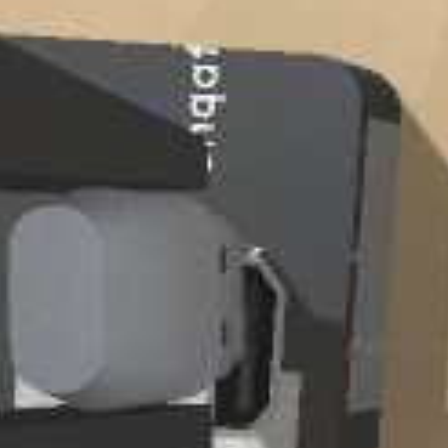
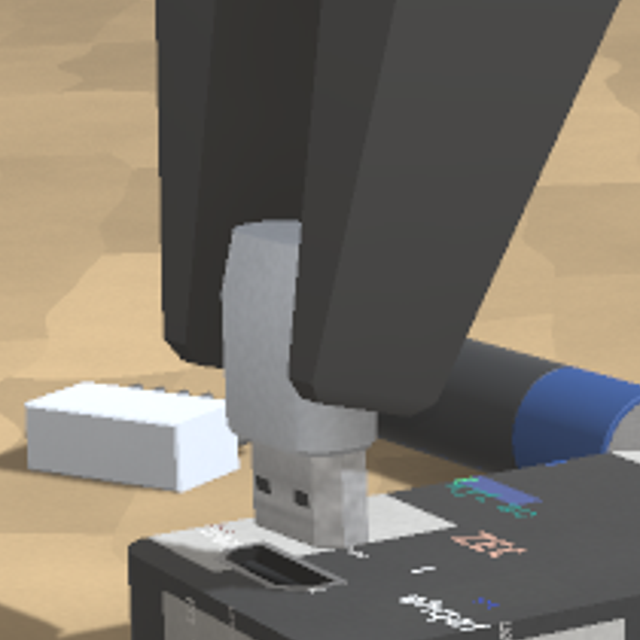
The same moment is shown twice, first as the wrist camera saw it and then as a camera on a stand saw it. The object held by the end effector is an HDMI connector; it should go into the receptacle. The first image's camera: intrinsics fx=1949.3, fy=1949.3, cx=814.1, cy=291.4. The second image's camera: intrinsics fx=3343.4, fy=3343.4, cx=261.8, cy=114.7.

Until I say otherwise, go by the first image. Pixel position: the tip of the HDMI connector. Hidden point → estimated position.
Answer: (219, 296)

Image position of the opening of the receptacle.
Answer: (245, 347)

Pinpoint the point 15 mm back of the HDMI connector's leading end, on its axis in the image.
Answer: (138, 297)

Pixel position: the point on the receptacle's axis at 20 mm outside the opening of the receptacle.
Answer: (141, 356)

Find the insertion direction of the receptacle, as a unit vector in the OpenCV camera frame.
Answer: [0.12, -0.01, 0.99]

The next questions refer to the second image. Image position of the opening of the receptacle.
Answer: (273, 567)

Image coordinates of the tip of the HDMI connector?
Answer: (304, 532)

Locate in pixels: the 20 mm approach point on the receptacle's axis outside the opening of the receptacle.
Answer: (266, 357)

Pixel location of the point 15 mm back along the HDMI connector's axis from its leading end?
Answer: (298, 372)

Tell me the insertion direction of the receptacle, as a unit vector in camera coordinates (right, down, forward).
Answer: [0.04, 0.99, 0.16]

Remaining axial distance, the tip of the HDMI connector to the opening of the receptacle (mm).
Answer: 4.2 mm

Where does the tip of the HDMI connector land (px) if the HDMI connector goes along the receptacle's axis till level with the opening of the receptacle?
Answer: (305, 577)

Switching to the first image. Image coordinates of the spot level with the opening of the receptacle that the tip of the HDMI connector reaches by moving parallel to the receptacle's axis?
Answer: (239, 296)

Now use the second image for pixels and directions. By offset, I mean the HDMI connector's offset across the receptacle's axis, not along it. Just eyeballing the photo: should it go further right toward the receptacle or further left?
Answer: It should go further left.

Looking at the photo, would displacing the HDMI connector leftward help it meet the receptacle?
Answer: Yes

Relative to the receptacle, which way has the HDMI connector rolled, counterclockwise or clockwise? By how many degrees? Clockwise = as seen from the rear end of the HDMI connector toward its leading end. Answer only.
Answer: 5 degrees counterclockwise

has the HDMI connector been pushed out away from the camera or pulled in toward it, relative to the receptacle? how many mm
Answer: pulled in toward the camera, 3.5 mm

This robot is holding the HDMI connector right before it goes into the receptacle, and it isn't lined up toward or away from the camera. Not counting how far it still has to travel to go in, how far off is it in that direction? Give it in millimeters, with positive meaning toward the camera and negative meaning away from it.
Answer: +3.5 mm

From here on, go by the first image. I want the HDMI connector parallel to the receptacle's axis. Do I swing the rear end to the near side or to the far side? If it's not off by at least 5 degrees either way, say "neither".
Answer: neither
